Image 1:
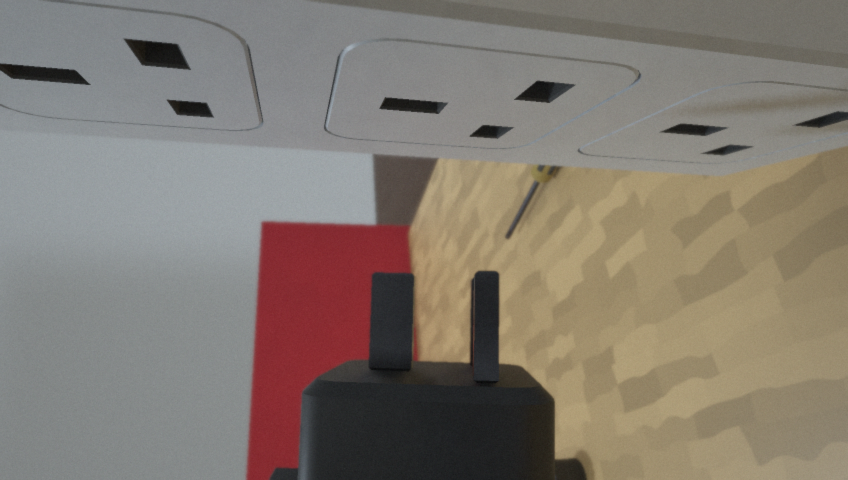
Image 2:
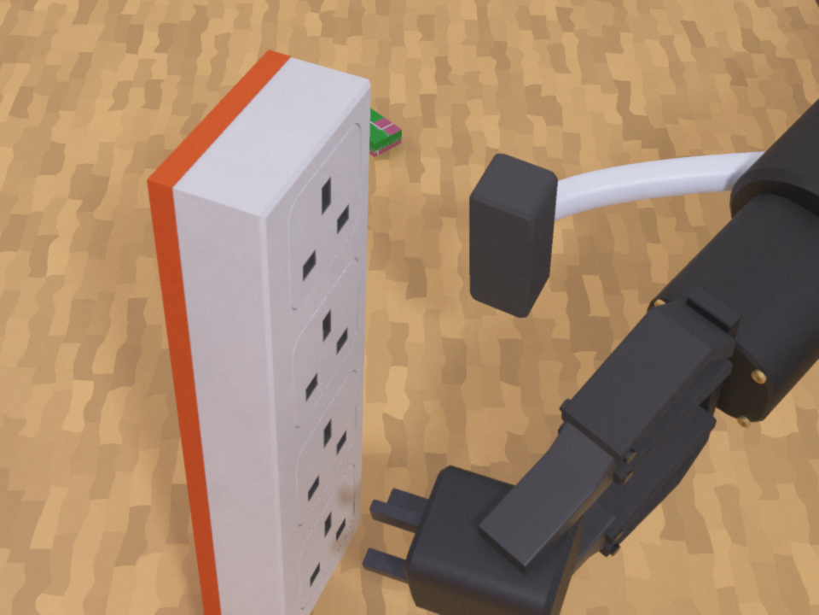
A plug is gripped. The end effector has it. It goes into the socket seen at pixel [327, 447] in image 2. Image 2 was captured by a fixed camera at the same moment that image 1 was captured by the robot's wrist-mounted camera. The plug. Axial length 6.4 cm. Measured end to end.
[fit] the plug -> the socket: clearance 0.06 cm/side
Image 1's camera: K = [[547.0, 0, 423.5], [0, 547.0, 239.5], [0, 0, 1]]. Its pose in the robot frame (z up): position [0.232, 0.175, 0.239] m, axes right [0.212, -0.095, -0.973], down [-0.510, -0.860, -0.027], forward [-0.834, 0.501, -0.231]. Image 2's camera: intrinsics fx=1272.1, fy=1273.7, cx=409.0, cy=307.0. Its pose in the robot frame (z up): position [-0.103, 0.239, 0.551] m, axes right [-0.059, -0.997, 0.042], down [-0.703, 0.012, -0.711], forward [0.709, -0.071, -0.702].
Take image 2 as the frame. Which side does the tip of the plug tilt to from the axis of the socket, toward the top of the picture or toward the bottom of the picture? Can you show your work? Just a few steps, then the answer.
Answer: Tip at [374, 517]
50 mm back along its center line: [521, 565]
If it were straight, that would be at [519, 572]
The difference has a component of 6.7 px toward the top of the picture
At about 3.22 px/mm, that's 6.7 / 3.22 = 2.1 mm
Its tail end leans asin(2.1 / 50) = 2° that way, so its tip points toward the bottom of the picture
Answer: Down
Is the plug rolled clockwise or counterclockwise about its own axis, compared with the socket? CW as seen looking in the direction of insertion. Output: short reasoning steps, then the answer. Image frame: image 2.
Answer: Across its tip, its midline runs from [358, 556] to [390, 478]
Matched to the socket, that would run from [357, 550] to [390, 485]
So it's rolled about 17° counterclockwise
Answer: Counterclockwise
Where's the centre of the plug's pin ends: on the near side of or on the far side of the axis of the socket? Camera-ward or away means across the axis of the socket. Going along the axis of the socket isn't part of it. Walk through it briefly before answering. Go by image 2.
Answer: Image 2: tip at [374, 517], socket at [327, 447]
Image 1: tip at [433, 273], socket at [458, 109]
Let g be the gap along the axis, d the offset away from image 2's camera, and s the offset downward in image 2
s ≈ 15.9 mm
In image 2 it looks 22.1 mm out along the axis: 0.96 g + 0.28 d - 0.01 s = 22.1
In image 1 it looks -4.7 mm across the axis (right is positive): 0.95 d + 0.31 s = -4.7
Solving: g = 26.1 mm, d = -10.1 mm
Answer: Near side
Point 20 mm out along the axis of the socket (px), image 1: [458, 234]
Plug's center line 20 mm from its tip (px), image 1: [430, 380]
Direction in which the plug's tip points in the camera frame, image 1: [0.02, -0.99, 0.11]
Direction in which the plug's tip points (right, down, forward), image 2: [-0.93, -0.27, 0.25]
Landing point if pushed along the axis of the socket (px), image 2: [302, 489]
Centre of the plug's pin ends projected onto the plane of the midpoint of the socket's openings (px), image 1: [434, 139]
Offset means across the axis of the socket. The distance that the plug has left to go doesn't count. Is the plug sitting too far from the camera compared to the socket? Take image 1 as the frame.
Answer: Yes
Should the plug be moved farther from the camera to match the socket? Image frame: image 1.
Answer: No
